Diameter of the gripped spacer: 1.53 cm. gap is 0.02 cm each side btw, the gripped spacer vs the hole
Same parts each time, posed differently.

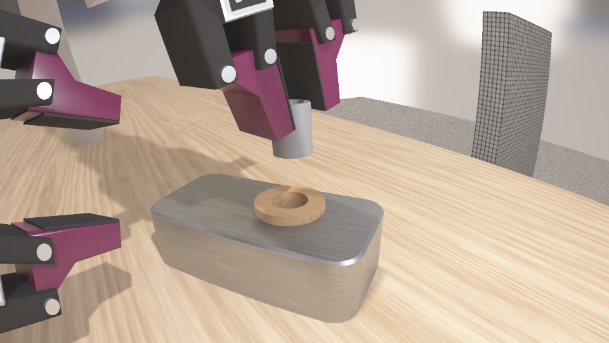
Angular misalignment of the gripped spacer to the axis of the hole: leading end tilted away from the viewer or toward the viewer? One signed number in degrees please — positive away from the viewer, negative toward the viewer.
-1
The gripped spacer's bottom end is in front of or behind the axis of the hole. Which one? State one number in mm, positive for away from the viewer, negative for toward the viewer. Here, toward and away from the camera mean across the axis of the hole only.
-2.5
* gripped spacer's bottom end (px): [292, 152]
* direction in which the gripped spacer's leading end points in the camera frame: [0.04, 0.94, 0.35]

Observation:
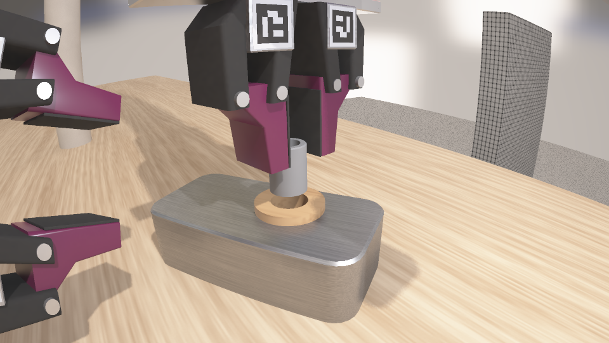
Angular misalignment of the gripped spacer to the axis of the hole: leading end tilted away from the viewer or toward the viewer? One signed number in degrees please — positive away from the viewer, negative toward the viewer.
0
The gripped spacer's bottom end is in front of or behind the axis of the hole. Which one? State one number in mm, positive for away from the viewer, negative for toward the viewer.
0.1
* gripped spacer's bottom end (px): [288, 188]
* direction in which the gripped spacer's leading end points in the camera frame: [0.02, 0.93, 0.37]

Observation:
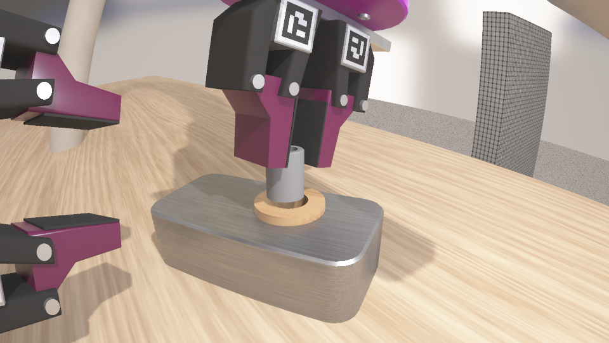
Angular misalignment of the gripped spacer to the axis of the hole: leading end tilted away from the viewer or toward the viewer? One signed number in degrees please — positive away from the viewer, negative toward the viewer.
-5
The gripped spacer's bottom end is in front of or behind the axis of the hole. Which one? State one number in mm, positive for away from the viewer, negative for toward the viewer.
-0.8
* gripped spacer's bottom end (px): [285, 195]
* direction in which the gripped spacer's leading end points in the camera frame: [0.00, 0.96, 0.28]

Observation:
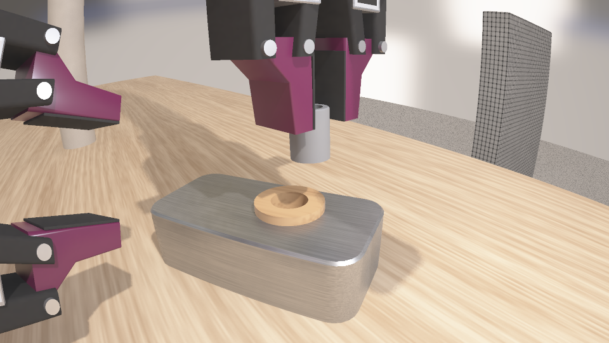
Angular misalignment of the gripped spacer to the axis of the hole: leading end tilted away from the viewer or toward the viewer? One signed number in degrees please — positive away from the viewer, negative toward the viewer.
-1
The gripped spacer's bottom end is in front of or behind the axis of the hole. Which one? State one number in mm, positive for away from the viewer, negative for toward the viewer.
-3.0
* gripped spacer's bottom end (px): [310, 157]
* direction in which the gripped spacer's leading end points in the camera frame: [0.04, 0.94, 0.35]

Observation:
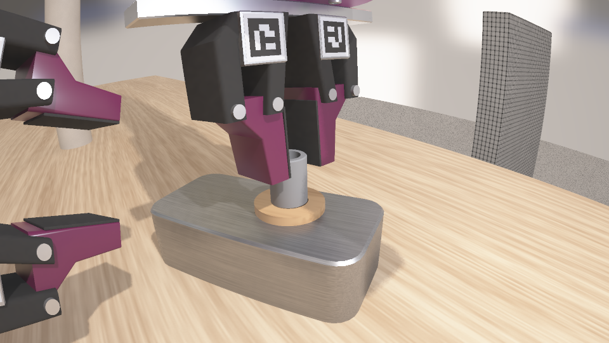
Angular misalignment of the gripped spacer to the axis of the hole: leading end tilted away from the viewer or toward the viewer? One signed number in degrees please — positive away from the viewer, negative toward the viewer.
0
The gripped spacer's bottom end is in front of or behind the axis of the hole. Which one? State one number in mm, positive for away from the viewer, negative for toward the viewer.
0.0
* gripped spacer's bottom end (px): [289, 199]
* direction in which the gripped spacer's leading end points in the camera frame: [0.02, 0.93, 0.37]

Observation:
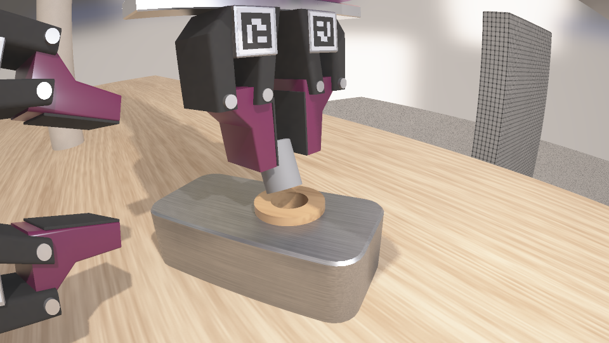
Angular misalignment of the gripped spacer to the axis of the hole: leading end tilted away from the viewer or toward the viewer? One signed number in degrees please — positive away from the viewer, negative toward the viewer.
-22
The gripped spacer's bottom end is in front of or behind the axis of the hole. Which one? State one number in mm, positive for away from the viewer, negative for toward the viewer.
1.4
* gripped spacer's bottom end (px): [284, 188]
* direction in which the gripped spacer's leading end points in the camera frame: [0.27, 0.96, 0.01]

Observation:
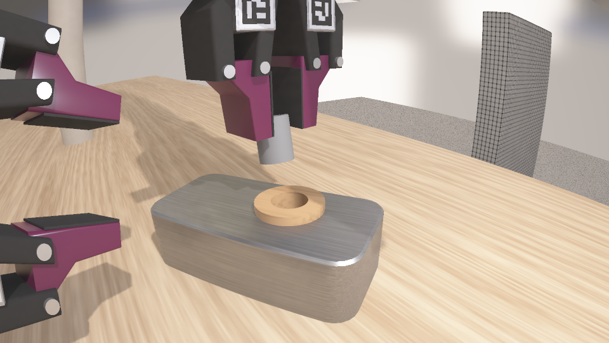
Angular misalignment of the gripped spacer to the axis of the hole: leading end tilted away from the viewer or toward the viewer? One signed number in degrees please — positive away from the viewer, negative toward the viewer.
-10
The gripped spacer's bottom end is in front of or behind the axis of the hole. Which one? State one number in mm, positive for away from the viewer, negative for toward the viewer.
13.5
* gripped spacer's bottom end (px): [277, 160]
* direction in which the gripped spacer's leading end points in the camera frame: [0.13, 0.97, 0.21]
